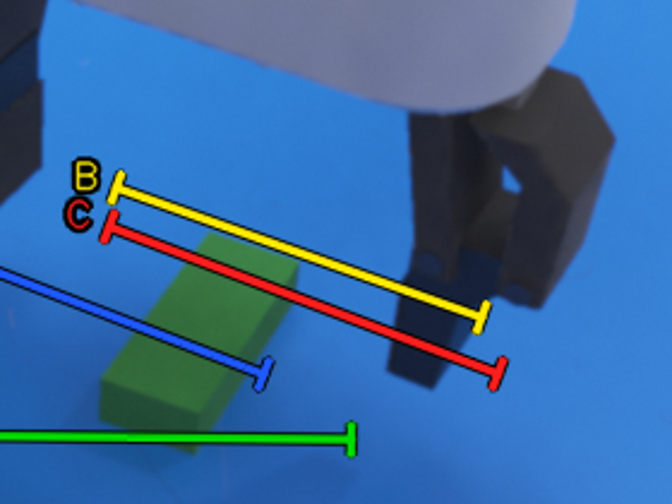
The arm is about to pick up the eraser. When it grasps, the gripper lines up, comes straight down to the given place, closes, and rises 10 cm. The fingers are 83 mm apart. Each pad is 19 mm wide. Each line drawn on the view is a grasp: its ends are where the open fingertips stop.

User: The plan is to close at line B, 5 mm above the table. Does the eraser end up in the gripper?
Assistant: No
